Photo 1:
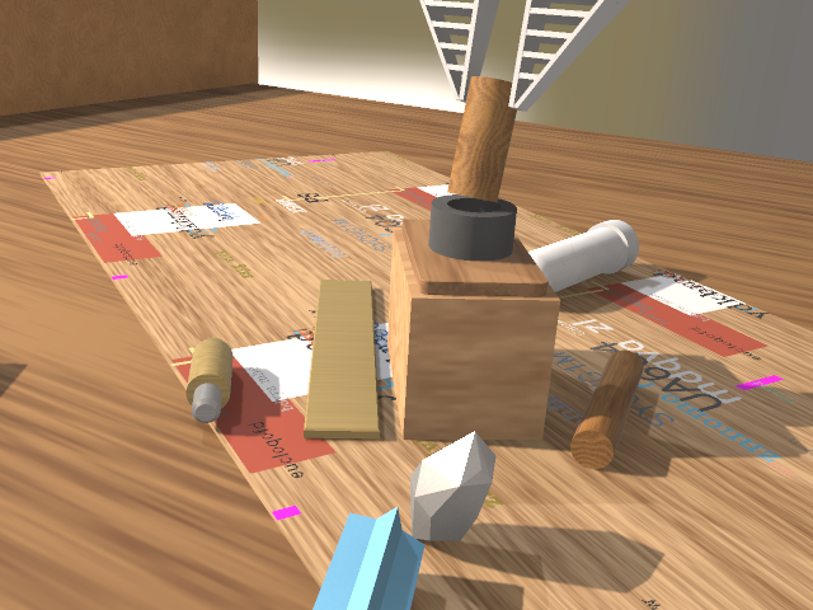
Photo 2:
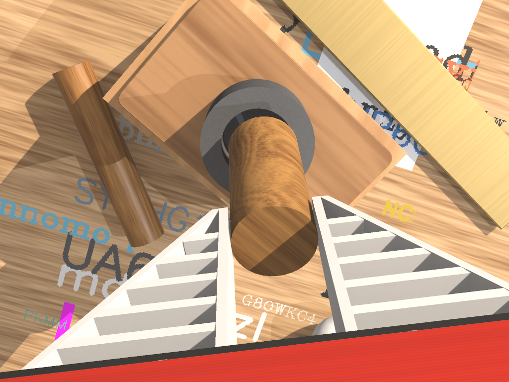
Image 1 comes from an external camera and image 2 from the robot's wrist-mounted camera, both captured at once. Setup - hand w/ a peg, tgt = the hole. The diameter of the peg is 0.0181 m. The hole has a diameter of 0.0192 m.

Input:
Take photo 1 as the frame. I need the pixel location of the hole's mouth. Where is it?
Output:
(474, 205)
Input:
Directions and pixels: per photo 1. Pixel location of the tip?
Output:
(472, 197)
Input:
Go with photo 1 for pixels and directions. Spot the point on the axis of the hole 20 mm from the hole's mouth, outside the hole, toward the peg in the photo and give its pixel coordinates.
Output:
(479, 149)
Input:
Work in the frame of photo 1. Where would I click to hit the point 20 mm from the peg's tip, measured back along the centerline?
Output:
(484, 141)
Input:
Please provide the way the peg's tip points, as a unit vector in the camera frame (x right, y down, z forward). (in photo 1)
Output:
[-0.20, 0.97, 0.15]
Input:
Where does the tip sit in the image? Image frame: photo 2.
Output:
(263, 147)
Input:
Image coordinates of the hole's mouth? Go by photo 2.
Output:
(257, 144)
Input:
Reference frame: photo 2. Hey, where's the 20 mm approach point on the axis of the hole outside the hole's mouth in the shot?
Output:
(258, 164)
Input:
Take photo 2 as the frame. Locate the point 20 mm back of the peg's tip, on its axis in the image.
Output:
(268, 189)
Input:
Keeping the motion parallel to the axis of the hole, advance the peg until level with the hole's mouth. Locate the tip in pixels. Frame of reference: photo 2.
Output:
(262, 145)
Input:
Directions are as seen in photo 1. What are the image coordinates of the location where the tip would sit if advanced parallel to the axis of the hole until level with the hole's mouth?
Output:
(471, 204)
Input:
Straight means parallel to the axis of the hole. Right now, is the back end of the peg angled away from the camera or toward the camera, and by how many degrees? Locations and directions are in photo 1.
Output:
Away from the camera, 13.6 degrees
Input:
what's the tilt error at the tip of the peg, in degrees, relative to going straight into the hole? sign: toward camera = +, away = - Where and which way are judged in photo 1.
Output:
+13.6°
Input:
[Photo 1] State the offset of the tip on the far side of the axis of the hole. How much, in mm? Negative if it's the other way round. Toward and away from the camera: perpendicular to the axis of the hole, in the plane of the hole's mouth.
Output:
+1.1
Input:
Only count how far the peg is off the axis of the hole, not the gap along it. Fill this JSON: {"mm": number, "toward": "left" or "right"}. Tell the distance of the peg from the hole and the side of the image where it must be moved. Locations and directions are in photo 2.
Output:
{"mm": 1.4, "toward": "left"}
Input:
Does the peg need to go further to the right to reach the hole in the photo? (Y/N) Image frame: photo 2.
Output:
N
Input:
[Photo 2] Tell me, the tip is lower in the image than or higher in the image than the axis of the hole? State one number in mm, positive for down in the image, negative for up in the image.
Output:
+0.3
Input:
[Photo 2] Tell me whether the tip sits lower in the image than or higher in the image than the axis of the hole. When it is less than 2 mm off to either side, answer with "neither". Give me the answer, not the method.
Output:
neither
